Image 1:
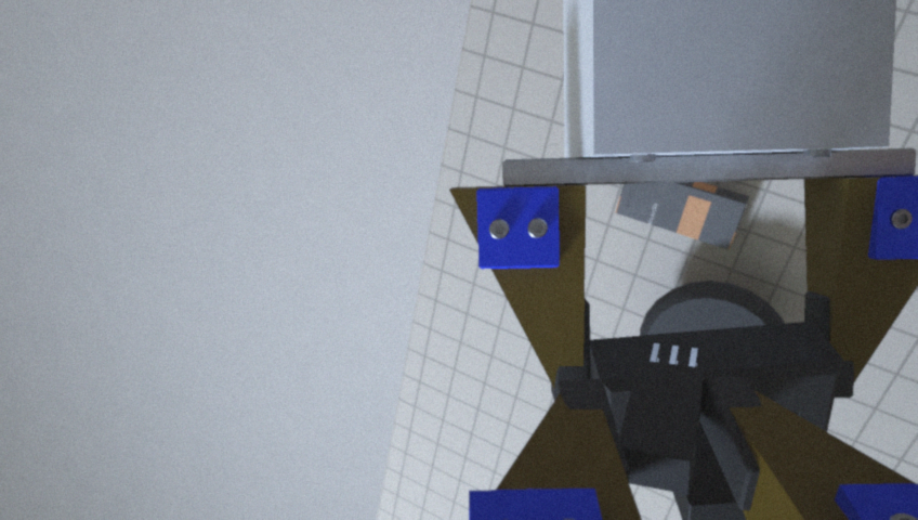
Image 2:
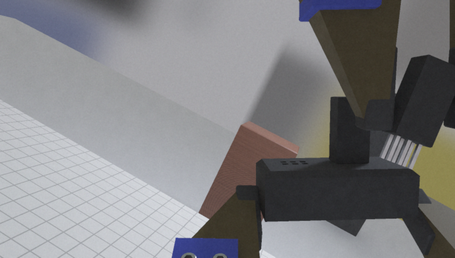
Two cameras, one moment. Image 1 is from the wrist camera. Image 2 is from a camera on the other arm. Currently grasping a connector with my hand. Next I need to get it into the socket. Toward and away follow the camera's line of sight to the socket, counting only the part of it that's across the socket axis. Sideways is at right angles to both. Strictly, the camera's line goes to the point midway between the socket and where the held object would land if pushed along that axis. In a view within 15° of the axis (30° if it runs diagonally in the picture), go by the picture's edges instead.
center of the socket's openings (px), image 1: (776, 423)
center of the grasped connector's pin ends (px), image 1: (675, 355)
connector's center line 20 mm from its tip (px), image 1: (661, 426)
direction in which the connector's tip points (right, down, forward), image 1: [0.35, -0.51, 0.78]
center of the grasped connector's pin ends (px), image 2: (395, 163)
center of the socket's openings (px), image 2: (294, 162)
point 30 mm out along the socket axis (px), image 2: (295, 77)
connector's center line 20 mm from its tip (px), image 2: (422, 98)
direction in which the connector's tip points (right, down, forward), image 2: [-0.35, 0.93, 0.08]
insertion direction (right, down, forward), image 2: [0.01, 0.99, 0.12]
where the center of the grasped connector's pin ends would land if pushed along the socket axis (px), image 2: (394, 178)
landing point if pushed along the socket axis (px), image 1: (669, 341)

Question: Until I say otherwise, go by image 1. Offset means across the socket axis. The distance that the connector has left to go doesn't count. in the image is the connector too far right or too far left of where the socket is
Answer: too far left

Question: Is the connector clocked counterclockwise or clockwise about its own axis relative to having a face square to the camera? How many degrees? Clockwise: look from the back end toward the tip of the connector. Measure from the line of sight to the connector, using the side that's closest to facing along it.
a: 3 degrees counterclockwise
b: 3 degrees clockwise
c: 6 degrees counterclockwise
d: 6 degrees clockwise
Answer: c

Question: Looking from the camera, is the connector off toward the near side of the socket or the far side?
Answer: Near side

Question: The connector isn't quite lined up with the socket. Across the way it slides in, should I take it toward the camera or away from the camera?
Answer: away

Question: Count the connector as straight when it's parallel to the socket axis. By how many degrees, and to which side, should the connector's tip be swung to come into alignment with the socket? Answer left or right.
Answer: 20 degrees, left

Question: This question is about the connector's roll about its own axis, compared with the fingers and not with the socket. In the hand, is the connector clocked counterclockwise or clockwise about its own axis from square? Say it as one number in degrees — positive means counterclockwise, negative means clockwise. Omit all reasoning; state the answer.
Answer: +7
